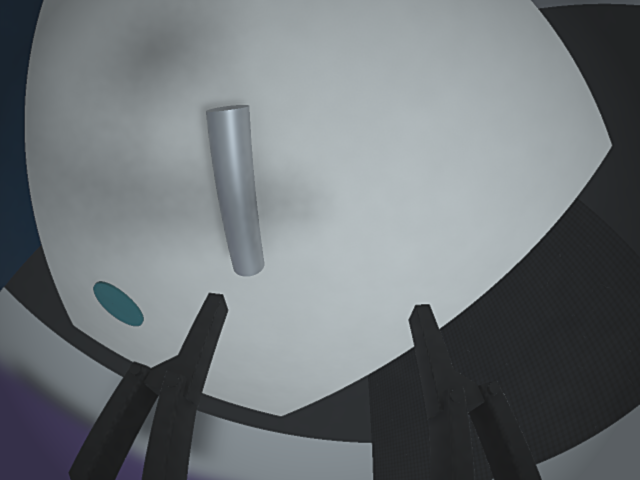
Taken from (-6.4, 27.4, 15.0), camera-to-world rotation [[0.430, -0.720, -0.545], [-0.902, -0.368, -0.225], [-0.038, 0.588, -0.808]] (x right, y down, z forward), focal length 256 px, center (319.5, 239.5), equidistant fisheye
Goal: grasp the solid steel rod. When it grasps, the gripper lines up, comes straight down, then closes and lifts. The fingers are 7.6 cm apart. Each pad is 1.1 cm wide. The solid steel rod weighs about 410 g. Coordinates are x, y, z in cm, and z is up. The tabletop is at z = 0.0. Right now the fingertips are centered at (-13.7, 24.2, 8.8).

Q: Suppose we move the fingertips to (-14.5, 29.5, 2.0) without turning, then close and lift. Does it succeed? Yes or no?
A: No

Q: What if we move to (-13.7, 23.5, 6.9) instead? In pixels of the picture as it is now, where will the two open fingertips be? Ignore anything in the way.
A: (253, 276) and (415, 283)

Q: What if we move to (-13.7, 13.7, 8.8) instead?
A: (423, 358) and (522, 344)

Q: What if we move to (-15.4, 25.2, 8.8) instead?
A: (200, 314) and (369, 328)

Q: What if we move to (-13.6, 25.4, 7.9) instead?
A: (208, 275) and (388, 286)
